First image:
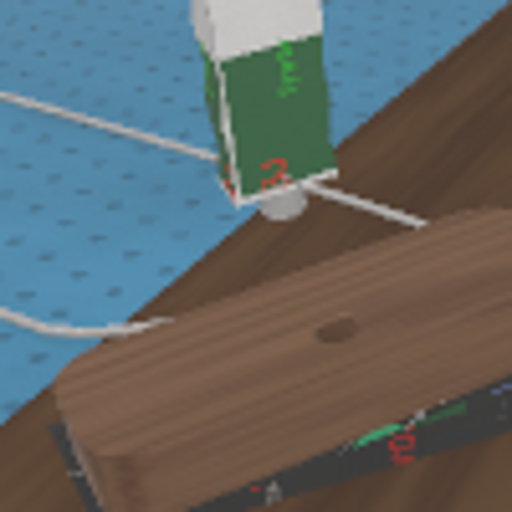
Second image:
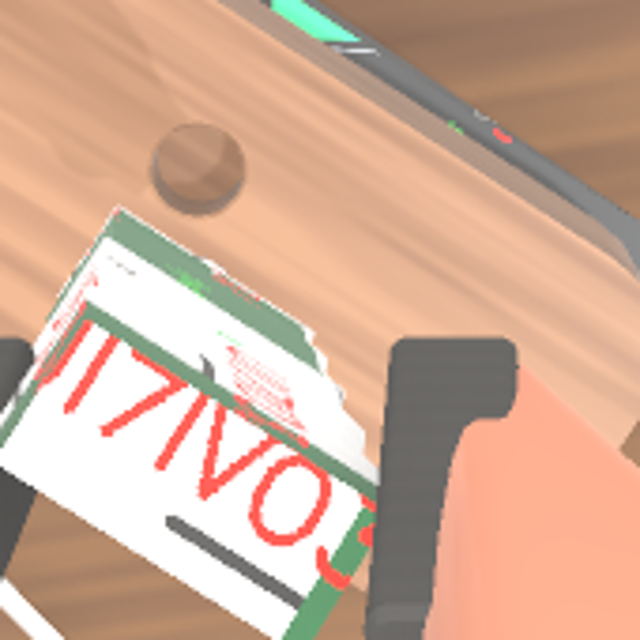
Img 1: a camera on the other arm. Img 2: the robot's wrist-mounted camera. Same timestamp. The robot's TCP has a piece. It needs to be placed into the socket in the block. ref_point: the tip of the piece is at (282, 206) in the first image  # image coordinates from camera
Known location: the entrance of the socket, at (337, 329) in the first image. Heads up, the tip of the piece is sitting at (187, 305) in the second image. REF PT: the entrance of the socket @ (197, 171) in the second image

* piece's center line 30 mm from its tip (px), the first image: (262, 54)
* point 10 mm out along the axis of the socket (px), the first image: (326, 280)
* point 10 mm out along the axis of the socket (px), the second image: (188, 199)
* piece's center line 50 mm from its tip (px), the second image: (191, 404)
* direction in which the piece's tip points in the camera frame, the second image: [-0.14, 0.10, 0.98]
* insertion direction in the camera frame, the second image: [-0.05, -0.09, 0.99]
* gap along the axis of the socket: 25 mm
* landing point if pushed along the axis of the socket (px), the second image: (208, 224)
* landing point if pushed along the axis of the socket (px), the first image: (311, 328)
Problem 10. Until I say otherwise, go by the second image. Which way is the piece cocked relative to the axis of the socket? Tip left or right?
left
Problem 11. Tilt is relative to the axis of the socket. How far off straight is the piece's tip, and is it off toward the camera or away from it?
12°, away from the camera
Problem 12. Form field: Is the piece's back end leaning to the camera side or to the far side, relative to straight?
The back end leans 12° to the camera side.
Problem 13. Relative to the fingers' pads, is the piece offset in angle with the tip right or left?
left
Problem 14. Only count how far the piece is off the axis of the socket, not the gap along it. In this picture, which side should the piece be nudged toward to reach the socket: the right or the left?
It should be nudged toward the left.
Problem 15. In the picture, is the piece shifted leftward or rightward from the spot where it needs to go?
It's shifted rightward.
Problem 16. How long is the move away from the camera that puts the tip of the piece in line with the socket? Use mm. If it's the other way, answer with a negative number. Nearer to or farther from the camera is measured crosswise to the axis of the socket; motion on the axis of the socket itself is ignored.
-4
